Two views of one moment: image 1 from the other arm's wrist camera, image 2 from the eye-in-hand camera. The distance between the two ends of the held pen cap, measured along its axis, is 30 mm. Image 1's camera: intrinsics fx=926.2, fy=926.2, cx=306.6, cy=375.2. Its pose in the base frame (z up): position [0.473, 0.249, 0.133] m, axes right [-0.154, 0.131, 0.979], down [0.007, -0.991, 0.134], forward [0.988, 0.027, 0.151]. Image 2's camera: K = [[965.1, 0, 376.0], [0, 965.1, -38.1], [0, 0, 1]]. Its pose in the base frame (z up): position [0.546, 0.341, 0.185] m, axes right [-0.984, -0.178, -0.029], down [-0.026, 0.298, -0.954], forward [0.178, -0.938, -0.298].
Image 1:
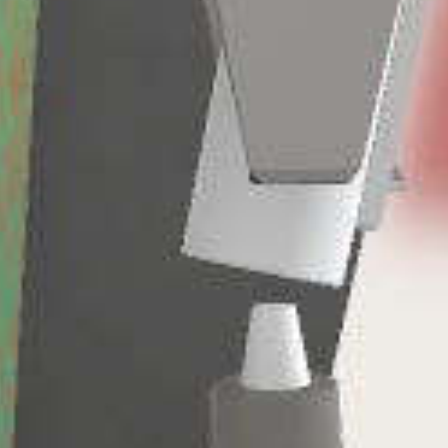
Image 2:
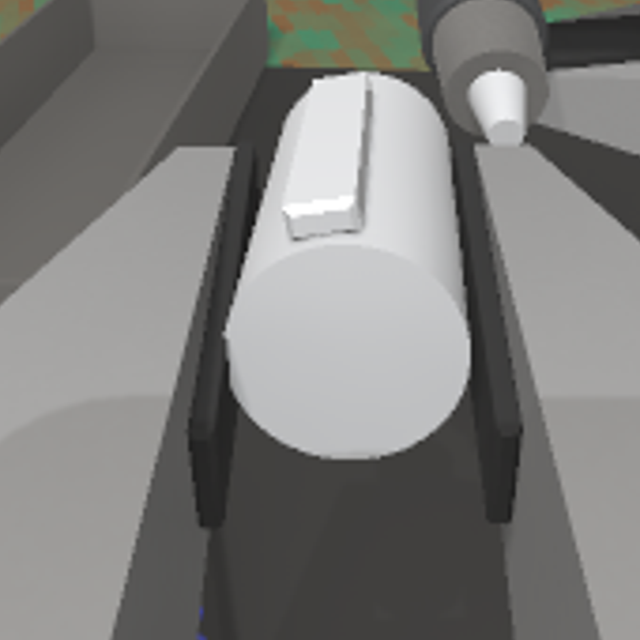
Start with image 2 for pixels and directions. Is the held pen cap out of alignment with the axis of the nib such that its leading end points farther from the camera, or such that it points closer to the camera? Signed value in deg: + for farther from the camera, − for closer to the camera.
13
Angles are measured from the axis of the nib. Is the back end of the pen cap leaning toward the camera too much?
Yes
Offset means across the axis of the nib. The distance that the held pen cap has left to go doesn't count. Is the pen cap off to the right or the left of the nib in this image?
The left
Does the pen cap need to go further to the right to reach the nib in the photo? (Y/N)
Y
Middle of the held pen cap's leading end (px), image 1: [262, 270]
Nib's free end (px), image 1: [273, 305]
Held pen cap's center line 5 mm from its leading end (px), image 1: [272, 220]
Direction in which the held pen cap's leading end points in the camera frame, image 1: [-0.21, 0.97, 0.12]
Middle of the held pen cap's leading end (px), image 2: [364, 151]
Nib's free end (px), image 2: [506, 134]
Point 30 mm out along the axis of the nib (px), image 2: [567, 403]
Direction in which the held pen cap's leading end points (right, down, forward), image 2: [0.03, -0.25, 0.97]
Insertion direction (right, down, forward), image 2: [-0.02, -0.46, 0.89]
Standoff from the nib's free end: 1.9 mm
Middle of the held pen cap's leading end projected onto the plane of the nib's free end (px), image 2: [364, 138]
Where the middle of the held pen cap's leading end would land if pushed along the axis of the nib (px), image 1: [262, 290]
